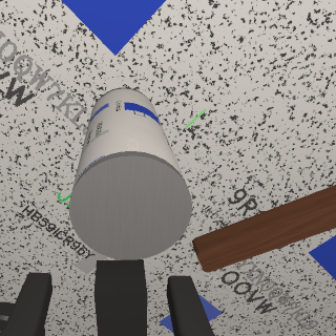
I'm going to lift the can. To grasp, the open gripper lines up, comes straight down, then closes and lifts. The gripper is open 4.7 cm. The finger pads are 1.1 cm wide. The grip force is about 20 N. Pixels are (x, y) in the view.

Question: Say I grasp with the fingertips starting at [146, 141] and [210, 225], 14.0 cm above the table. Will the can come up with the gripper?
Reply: No
